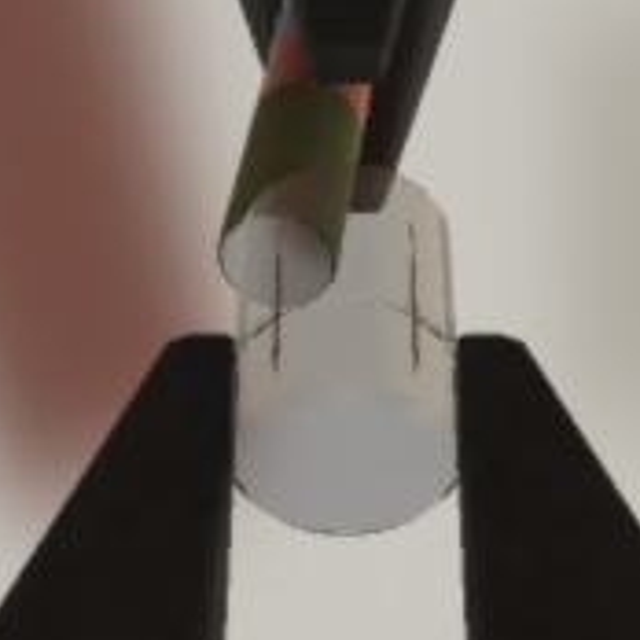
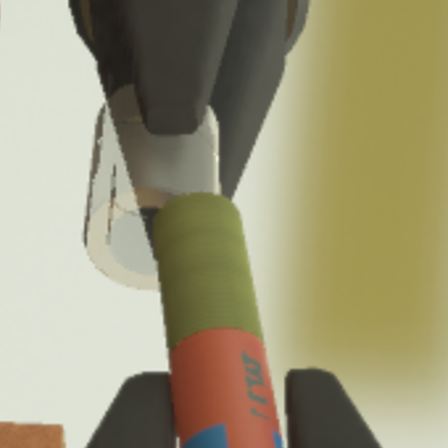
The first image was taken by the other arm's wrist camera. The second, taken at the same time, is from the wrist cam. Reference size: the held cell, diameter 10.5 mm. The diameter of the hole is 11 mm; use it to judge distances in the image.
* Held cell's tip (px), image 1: [276, 262]
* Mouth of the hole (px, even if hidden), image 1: [345, 240]
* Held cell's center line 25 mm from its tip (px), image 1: [312, 104]
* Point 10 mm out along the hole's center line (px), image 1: [345, 160]
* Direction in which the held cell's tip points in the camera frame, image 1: [-0.11, 0.66, -0.74]
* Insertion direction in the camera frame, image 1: [0.00, 0.74, -0.67]
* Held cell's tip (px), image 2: [196, 222]
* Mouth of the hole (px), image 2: [151, 242]
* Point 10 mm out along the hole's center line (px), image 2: [149, 297]
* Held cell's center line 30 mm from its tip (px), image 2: [228, 430]
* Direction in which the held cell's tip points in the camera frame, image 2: [-0.12, -0.78, 0.61]
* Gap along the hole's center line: 4 mm
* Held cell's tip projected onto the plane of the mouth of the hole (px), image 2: [196, 203]
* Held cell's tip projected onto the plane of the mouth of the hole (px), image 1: [275, 291]
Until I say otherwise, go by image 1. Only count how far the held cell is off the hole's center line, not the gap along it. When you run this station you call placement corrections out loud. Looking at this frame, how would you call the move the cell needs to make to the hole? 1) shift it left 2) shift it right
2
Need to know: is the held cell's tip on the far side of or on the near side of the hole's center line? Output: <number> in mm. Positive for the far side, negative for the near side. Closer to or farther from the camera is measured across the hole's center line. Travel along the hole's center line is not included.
+6
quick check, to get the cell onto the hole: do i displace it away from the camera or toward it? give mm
toward the camera, 6 mm
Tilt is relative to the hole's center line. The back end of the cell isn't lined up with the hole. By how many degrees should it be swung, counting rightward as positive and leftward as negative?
-6°
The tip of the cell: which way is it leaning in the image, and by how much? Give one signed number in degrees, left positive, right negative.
6°
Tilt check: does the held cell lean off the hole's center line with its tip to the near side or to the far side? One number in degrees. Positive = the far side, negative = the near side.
-6
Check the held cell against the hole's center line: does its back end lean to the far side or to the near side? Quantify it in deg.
Far side, 6°
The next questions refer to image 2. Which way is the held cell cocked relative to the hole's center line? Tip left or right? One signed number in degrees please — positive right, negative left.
-7
